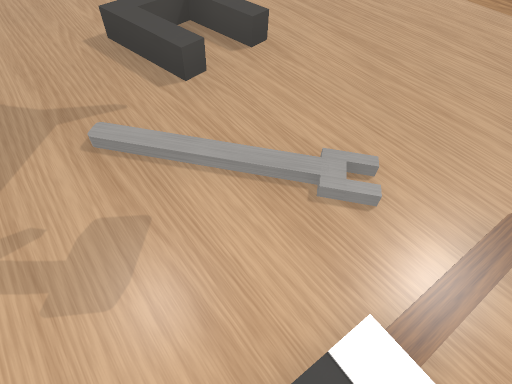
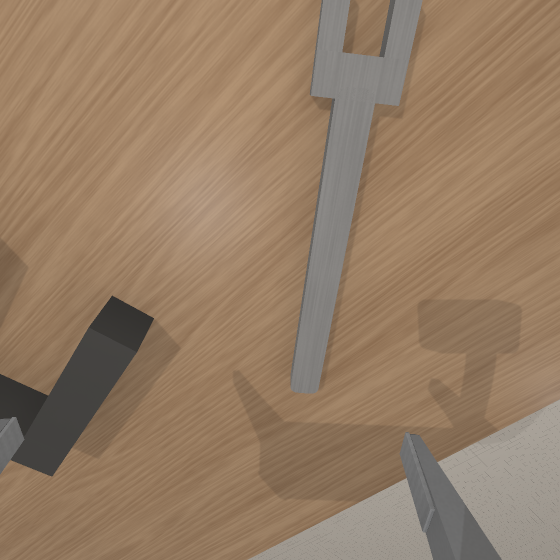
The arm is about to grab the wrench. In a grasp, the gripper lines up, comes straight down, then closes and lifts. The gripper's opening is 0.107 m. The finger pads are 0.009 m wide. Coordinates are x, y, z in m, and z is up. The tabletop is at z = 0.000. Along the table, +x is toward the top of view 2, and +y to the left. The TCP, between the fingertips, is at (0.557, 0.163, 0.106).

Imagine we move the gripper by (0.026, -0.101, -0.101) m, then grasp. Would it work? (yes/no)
no

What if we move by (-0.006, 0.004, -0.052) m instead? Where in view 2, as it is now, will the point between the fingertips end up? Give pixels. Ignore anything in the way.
(225, 339)
